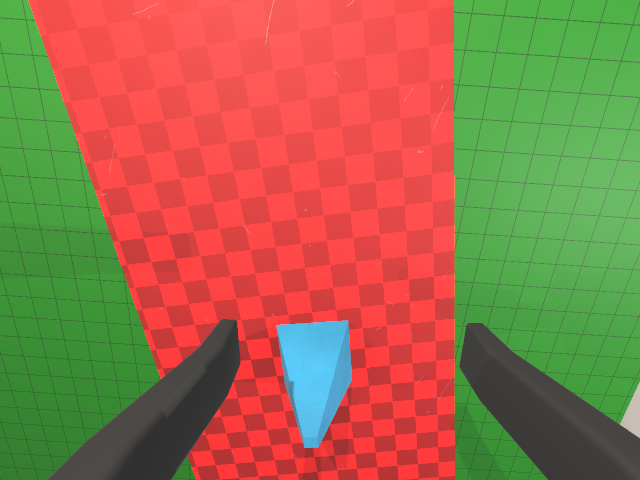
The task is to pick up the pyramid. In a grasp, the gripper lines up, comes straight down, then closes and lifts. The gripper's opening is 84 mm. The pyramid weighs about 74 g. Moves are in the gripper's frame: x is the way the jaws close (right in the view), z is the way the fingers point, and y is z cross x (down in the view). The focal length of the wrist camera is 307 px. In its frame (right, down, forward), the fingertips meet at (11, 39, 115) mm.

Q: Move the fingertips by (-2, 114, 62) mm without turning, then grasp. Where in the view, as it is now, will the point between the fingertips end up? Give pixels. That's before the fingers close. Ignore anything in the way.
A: (335, 430)

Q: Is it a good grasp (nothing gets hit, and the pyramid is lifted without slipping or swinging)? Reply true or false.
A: false
